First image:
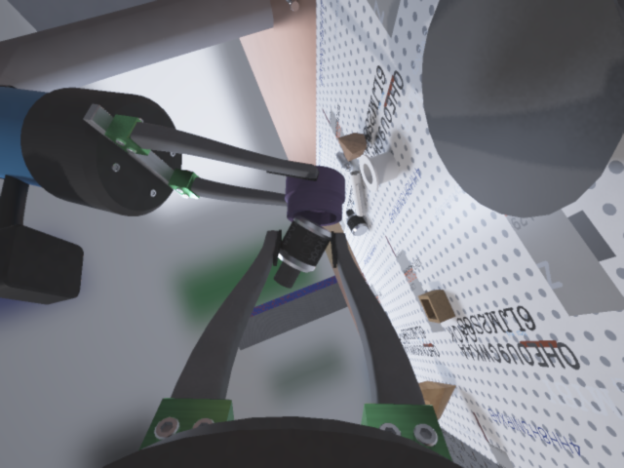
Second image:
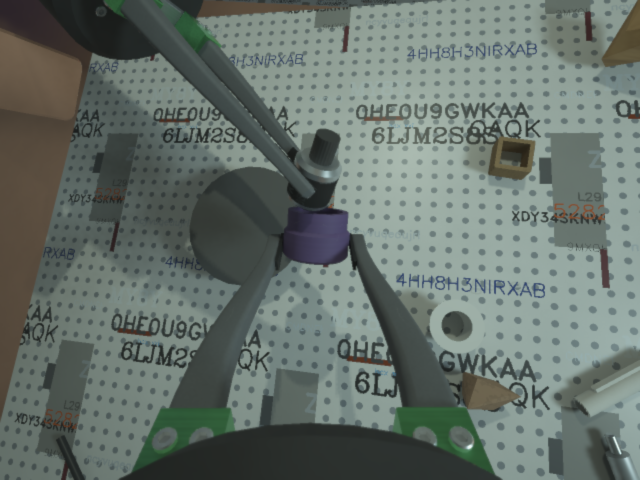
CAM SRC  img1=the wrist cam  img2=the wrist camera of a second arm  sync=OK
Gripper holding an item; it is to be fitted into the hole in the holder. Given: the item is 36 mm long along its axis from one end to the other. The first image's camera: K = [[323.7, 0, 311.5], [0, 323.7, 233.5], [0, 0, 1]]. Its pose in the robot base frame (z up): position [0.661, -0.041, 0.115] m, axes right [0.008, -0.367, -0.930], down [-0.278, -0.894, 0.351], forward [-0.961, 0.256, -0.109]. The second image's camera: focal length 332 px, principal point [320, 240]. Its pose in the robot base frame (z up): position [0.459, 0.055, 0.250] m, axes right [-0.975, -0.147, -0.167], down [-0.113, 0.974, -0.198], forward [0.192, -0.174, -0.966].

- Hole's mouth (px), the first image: [314, 218]
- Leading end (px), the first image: [315, 223]
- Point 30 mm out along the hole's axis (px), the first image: [313, 272]
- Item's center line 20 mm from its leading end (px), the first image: [296, 256]
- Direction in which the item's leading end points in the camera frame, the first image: [0.49, -0.87, -0.09]
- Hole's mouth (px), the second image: [318, 210]
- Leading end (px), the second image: [307, 198]
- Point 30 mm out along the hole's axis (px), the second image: [322, 148]
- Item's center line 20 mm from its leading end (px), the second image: [318, 165]
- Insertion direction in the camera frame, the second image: [-0.07, 0.97, 0.22]
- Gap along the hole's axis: 5.3 mm
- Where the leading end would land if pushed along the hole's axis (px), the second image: [306, 209]
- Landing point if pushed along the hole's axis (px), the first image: [315, 214]
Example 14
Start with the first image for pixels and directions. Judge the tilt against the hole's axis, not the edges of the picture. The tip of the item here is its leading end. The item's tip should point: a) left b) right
a
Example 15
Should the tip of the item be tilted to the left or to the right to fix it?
The tip should be tilted to the left.
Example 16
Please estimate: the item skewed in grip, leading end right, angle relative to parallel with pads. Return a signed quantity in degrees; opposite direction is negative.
27
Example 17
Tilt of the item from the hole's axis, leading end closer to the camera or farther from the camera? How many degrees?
22° closer
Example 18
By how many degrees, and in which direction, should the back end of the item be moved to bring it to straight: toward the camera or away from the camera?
22°, toward the camera
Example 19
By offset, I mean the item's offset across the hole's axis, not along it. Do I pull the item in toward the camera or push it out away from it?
Push it out away from the camera, 6.4 mm.
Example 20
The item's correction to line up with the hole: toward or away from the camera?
Away
